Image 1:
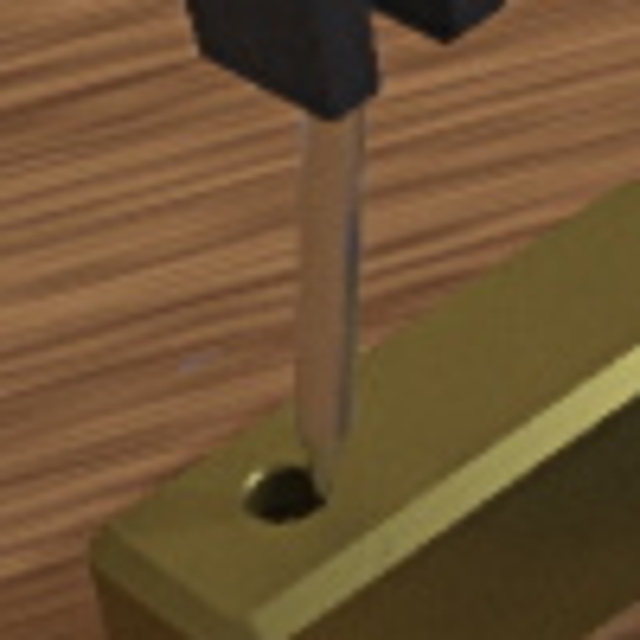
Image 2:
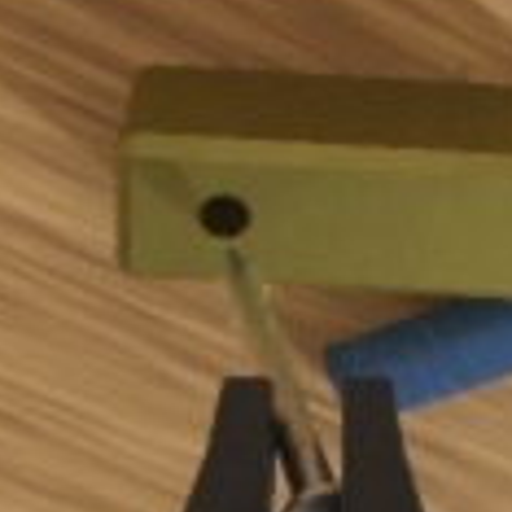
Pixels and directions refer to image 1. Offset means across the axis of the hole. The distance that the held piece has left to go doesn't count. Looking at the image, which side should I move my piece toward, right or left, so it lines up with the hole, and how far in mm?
Left, 2.0 mm
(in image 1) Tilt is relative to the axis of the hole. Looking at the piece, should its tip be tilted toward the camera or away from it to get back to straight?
away
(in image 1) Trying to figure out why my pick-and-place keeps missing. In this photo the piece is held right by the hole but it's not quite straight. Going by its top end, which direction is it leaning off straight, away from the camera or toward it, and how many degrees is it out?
Away from the camera, 7°
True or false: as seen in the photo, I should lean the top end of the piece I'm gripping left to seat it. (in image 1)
True
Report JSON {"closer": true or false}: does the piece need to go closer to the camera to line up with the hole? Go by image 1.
{"closer": false}
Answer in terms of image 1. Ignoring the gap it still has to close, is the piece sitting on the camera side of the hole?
Yes
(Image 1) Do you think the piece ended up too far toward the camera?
Yes
